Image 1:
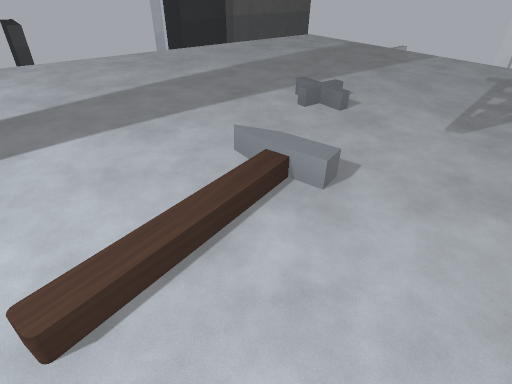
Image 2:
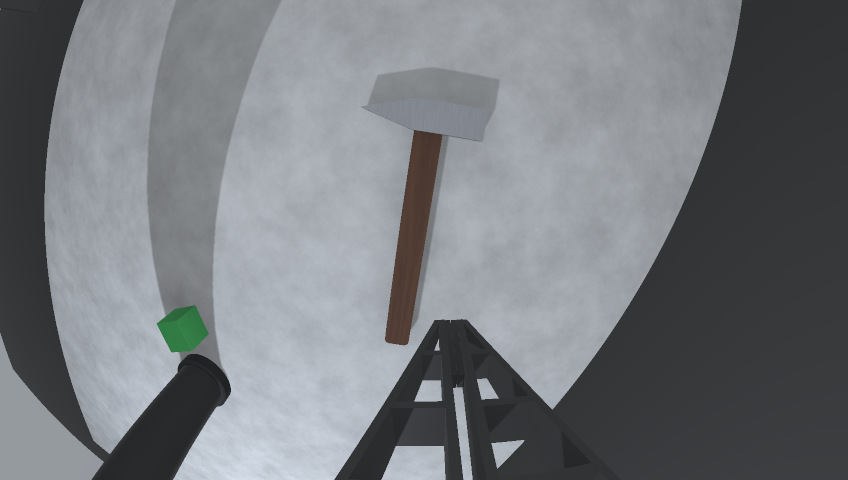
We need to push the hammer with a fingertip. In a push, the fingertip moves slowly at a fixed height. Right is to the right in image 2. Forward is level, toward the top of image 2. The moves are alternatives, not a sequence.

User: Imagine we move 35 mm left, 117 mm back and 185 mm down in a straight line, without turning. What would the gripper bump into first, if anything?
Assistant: The hammer

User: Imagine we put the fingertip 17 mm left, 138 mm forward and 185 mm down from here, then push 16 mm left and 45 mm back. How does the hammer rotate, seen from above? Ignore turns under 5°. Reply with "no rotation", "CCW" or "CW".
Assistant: CCW

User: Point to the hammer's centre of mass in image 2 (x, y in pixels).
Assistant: [432, 133]
